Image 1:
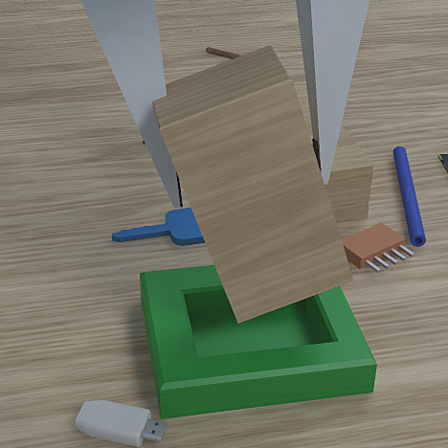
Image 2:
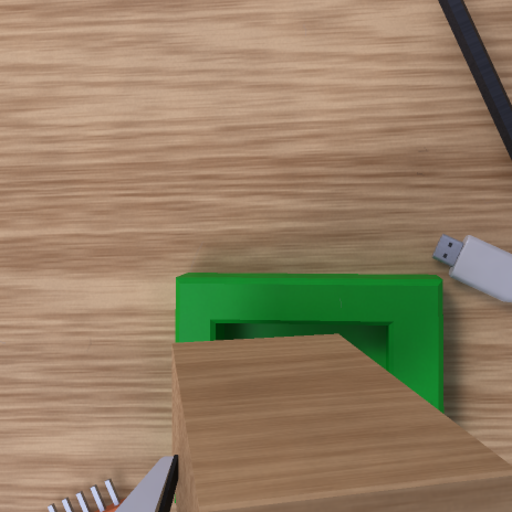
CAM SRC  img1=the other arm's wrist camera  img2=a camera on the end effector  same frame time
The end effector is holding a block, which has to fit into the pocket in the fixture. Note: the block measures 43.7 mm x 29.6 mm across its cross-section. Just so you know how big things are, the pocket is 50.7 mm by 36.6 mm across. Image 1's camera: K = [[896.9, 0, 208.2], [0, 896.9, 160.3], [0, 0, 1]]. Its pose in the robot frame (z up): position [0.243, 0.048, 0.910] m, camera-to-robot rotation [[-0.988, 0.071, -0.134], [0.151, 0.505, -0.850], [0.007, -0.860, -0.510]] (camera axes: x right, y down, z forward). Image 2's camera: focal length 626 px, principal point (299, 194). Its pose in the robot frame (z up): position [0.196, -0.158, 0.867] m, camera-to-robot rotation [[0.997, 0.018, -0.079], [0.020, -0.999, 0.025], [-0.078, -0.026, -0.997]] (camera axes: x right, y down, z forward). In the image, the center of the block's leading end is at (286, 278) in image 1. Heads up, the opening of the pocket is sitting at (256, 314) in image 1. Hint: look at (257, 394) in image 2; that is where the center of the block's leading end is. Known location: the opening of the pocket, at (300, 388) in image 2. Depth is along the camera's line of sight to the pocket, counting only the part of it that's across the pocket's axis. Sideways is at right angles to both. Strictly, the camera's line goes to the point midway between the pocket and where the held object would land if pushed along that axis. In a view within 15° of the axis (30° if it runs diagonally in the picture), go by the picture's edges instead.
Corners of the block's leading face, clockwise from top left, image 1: (225, 276), (329, 237), (352, 281), (239, 322)
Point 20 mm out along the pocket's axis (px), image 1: (258, 272)
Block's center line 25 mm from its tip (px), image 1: (267, 226)
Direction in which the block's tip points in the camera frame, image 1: [0.31, 0.81, 0.50]
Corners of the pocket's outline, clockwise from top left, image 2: (214, 323), (388, 326), (389, 455), (214, 449)
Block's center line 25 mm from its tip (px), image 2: (276, 430)
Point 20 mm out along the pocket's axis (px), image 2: (294, 410)
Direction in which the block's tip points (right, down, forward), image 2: [-0.24, -0.01, 0.97]
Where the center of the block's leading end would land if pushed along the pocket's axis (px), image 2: (266, 375)
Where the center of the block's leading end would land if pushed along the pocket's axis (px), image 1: (283, 317)
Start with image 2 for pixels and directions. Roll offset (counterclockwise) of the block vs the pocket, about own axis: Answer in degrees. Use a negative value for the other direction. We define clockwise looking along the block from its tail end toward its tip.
0
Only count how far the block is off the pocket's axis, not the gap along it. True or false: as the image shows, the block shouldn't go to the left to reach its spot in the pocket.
True
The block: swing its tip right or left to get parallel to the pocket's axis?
Right
